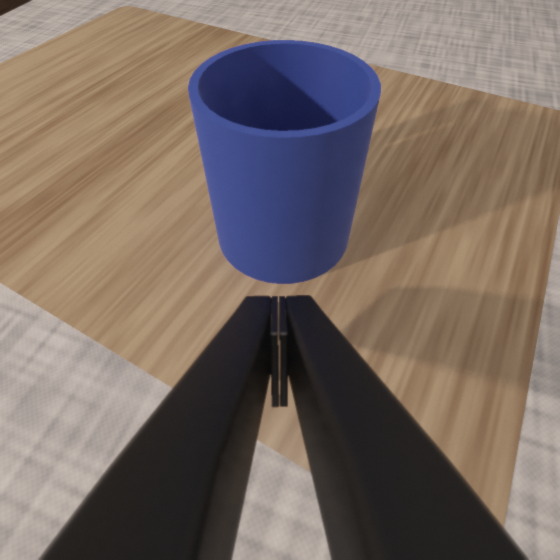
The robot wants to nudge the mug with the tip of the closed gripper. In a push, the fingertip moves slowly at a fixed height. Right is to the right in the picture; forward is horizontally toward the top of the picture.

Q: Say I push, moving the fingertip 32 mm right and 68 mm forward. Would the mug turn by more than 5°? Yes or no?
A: Yes
